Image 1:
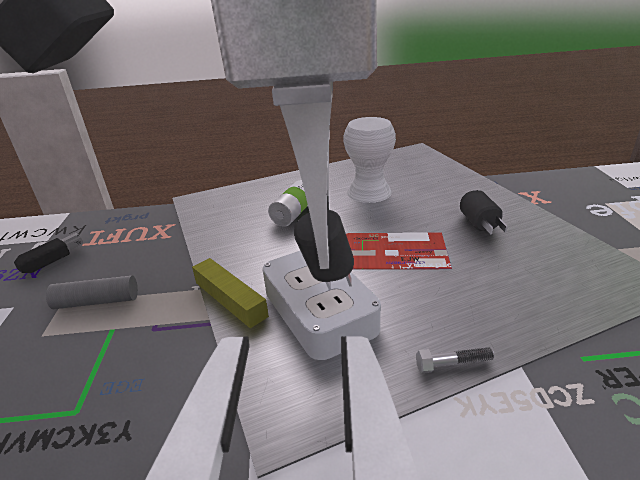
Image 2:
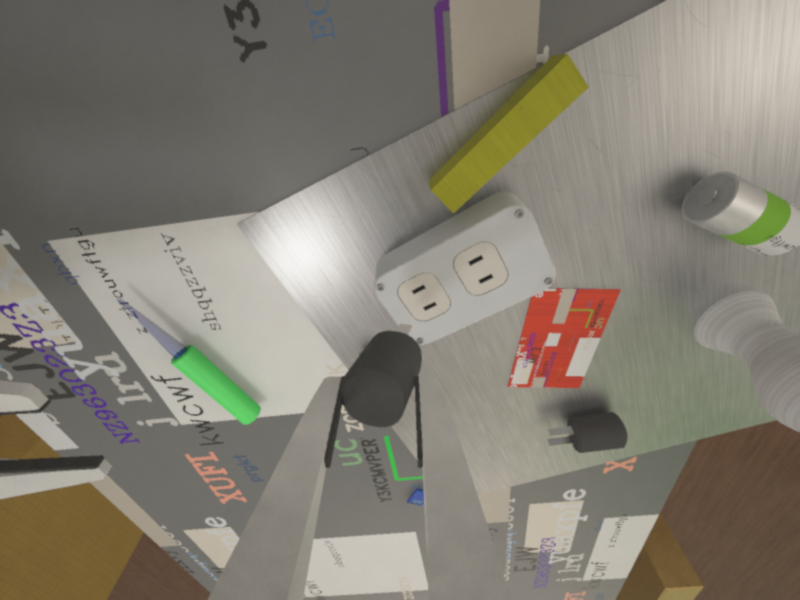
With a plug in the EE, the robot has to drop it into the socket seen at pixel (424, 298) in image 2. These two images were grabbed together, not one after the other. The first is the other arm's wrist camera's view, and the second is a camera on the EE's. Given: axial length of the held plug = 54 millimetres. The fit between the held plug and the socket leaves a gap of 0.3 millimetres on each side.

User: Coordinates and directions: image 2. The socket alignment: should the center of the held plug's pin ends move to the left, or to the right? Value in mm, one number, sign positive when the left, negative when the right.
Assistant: -11.1
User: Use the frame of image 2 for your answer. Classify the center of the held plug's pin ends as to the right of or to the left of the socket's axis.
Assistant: Left
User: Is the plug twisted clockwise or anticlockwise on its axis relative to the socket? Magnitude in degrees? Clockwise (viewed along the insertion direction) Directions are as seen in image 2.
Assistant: Clockwise, 30°
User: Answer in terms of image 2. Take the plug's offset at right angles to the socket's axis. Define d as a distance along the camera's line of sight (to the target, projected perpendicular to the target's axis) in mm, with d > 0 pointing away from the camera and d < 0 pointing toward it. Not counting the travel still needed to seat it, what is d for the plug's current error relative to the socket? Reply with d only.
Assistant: 7.0
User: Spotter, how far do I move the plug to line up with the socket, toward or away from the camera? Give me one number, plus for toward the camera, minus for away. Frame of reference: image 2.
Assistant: +7.0 mm
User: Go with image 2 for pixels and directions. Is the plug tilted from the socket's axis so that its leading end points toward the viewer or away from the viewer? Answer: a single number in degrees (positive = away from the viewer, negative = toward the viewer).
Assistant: 13
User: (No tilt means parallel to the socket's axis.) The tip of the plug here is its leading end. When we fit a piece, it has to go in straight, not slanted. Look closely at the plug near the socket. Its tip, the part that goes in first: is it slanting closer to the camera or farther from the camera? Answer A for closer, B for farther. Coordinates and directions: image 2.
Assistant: B
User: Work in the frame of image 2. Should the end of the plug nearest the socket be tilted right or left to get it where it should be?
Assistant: left
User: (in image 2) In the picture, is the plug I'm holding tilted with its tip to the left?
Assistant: No
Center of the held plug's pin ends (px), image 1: [340, 284]
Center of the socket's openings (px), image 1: [329, 302]
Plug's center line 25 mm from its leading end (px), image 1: [330, 258]
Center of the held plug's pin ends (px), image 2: [405, 336]
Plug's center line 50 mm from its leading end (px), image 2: [373, 395]
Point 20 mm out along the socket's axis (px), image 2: [426, 319]
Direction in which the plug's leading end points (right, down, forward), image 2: [0.26, -0.35, 0.90]
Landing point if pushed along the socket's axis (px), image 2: [405, 310]
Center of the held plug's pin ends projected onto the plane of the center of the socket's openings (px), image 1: [341, 313]
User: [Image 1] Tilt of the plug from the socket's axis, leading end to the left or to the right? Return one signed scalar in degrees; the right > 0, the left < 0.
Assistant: 12
